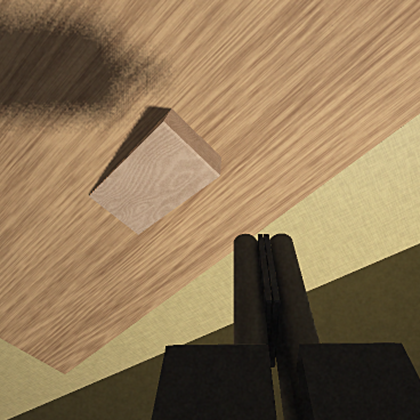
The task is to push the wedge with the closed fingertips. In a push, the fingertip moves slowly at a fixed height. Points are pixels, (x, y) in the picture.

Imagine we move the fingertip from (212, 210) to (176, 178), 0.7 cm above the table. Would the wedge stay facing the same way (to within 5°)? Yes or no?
Yes
